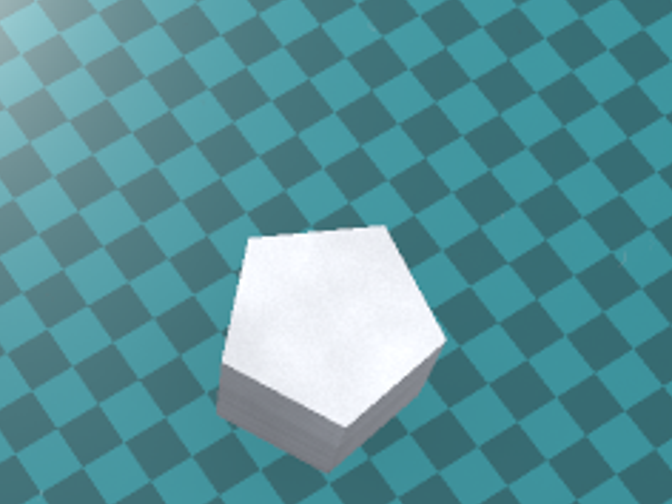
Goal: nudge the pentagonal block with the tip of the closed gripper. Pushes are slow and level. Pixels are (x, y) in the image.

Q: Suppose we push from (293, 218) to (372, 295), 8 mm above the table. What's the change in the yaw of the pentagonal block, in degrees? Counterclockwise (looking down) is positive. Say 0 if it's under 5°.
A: -32
